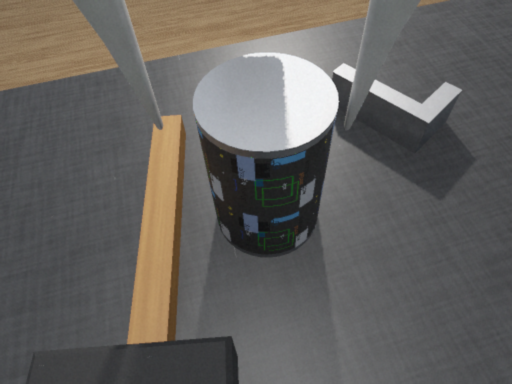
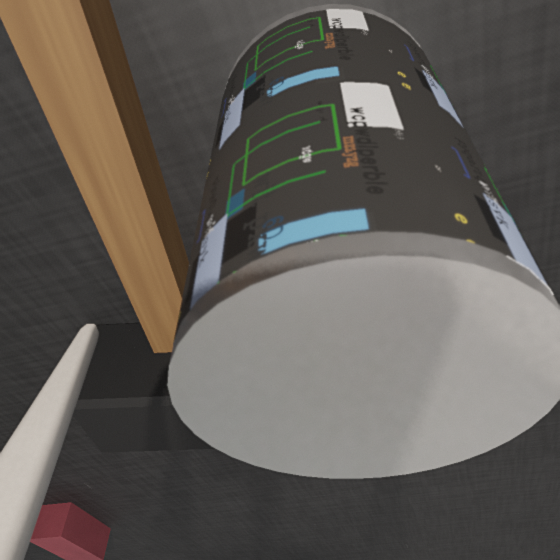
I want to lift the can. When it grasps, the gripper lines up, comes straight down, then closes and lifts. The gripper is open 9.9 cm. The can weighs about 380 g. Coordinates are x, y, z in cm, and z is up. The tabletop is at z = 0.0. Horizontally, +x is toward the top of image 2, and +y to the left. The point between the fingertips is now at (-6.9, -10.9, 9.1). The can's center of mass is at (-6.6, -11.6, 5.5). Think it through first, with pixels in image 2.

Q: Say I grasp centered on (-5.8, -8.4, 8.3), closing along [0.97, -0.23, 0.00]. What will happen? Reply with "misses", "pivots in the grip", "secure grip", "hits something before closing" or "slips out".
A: Open fingertips: (184, 387) and (249, 29)
Their height above the table: 8.3 cm
Way in: clear.
The fingers overlap it by 2.7 cm from their tips.
They meet a corner or a slope.
That's too steep for friction to hold.
Answer: slips out
